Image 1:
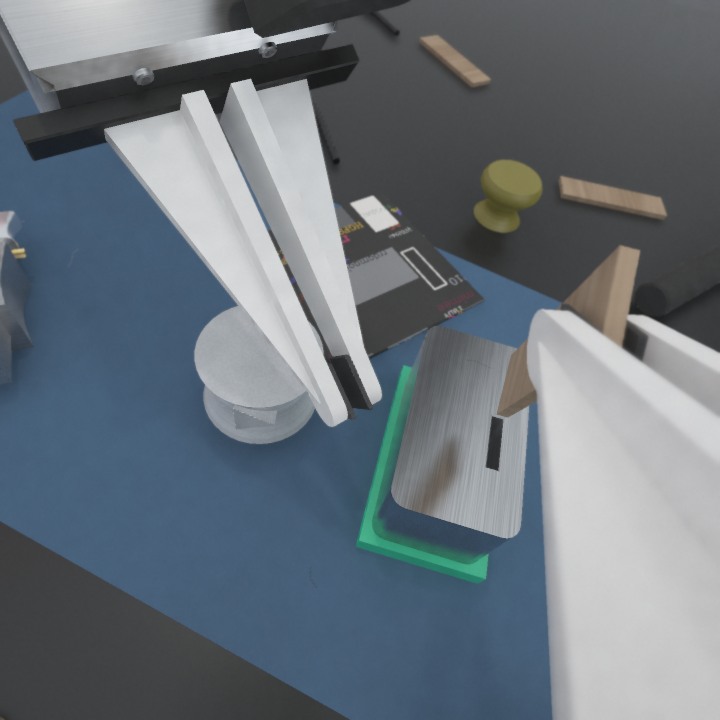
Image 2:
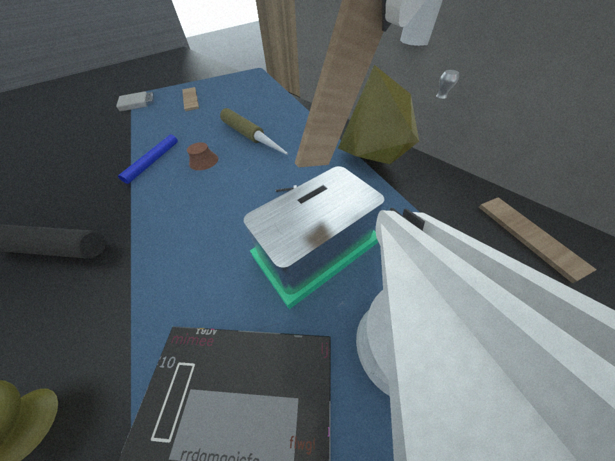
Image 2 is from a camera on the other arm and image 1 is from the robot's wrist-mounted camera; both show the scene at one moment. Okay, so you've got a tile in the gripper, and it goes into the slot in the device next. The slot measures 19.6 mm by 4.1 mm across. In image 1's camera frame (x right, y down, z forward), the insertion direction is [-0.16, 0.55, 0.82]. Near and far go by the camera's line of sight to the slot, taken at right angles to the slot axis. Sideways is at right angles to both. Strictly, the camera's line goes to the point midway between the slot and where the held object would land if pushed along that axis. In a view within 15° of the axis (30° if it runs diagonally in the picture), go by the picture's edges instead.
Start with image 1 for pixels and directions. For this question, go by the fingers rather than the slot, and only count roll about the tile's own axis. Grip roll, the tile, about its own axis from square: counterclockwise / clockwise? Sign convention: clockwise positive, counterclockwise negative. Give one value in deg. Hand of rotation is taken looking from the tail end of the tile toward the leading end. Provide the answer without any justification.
13

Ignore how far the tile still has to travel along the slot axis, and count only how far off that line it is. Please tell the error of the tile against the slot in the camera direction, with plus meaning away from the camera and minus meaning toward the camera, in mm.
+1.1 mm

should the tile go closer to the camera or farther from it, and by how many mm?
closer to the camera, 1.1 mm

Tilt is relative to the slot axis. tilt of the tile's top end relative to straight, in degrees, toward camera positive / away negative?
+21°

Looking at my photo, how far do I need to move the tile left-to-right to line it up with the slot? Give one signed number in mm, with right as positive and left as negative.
+7.6 mm

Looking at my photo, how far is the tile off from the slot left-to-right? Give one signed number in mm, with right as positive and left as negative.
-7.6 mm

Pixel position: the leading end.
(509, 386)

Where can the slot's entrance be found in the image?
(495, 442)

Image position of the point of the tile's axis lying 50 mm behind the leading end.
(571, 336)

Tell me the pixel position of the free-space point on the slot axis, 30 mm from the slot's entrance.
(533, 398)

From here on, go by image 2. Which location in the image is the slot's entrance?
(312, 193)

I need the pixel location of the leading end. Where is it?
(312, 164)

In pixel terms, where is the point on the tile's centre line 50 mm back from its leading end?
(361, 24)

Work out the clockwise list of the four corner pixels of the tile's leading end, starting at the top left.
(294, 163), (324, 161), (328, 165), (298, 167)

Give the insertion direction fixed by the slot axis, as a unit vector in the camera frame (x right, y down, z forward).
[0.04, 0.59, 0.81]

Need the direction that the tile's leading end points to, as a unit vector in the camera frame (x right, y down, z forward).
[-0.30, 0.68, 0.67]

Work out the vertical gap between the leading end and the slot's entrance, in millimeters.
26.6 mm

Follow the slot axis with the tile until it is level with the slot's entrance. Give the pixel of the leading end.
(313, 203)

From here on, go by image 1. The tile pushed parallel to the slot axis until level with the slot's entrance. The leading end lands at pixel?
(479, 425)

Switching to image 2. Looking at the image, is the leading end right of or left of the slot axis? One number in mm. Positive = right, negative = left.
0.3
